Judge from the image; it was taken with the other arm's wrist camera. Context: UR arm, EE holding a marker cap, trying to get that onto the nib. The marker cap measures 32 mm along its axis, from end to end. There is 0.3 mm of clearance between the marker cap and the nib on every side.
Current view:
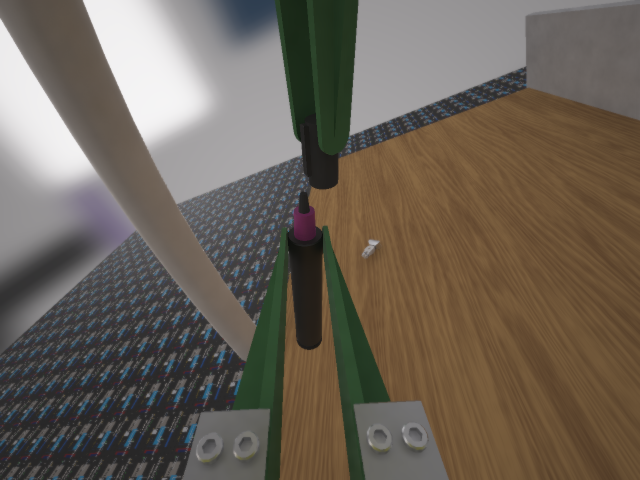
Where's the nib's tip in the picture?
[303, 193]
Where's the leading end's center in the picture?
[323, 182]
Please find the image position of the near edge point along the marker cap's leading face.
[324, 189]
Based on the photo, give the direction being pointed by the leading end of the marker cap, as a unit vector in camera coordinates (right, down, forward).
[0.06, 0.75, 0.66]
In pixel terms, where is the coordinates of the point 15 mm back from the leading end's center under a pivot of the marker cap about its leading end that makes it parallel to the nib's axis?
[324, 154]
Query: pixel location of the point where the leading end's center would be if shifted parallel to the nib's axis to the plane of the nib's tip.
[323, 184]
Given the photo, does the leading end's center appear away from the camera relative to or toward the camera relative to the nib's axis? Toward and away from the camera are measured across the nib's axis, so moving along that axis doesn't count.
Away
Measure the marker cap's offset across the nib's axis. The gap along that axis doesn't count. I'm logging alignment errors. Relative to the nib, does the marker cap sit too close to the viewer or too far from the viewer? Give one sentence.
It sits too far from the viewer.
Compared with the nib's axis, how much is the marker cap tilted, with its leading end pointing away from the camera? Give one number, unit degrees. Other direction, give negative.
+2
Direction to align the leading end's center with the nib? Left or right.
Left
